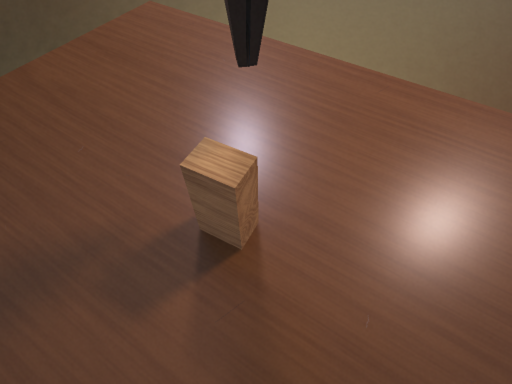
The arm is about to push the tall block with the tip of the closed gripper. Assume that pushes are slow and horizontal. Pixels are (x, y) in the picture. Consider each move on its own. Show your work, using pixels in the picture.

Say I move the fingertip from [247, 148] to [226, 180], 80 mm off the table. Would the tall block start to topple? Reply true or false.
Center of mass: [224, 197]
The push is 80 mm up, and the edge of the base is 17 mm past the center of mass.
Tipping takes table friction over about 0.2, and most tables have more.
Answer: true

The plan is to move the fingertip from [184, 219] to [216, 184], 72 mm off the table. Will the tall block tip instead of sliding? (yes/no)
Center of mass: [224, 197]
The push is 72 mm up, and the edge of the base is 17 mm past the center of mass.
Tipping takes table friction over about 0.2, and most tables have more.
Answer: yes
